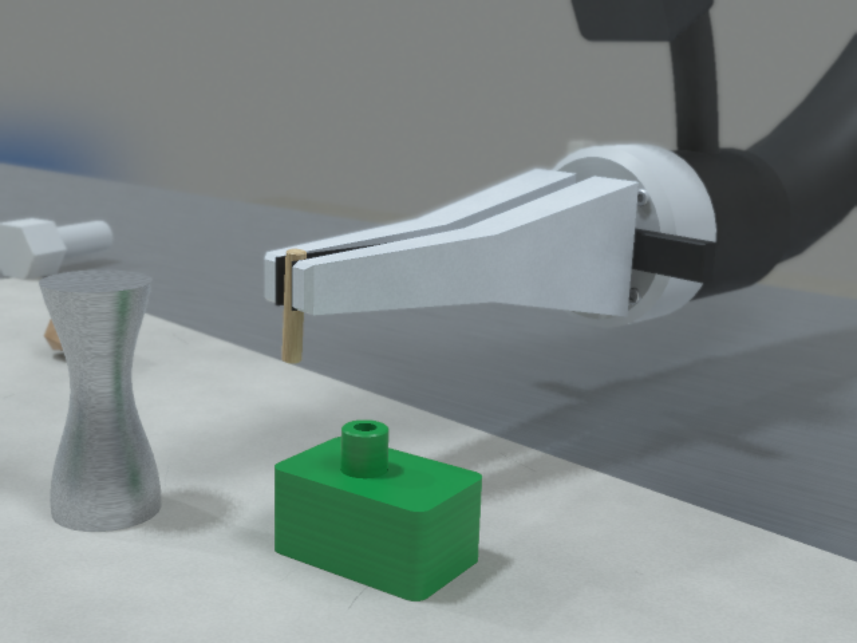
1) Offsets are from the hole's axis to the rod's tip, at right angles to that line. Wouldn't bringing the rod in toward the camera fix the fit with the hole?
Yes
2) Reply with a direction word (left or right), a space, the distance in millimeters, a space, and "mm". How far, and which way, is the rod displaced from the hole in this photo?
left 17 mm
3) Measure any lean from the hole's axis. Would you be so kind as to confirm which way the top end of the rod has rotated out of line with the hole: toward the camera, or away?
Toward
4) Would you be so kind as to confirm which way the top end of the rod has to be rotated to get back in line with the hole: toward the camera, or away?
Away
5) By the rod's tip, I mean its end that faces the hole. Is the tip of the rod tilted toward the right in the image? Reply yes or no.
no
